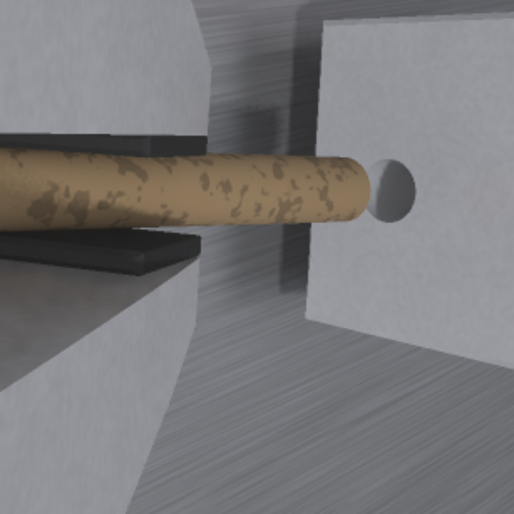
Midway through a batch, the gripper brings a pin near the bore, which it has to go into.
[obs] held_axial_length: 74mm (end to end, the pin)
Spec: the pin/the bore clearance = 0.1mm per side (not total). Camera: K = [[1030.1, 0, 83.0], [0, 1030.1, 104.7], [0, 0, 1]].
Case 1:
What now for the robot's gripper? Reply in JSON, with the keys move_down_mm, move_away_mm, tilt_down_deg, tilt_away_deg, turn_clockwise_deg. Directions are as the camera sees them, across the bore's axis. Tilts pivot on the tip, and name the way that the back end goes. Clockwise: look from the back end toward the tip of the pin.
{"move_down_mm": 0.1, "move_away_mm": 0.0, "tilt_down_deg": 0, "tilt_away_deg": 0, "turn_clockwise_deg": 0}
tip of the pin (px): (343, 189)
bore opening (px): (388, 190)
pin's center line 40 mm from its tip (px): (60, 188)
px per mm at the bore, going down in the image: 8.6
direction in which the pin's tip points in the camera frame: [0.78, 0.05, 0.62]
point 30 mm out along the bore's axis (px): (206, 188)
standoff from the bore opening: 0.8 cm
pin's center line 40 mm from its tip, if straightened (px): (59, 185)
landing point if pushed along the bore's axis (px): (388, 189)
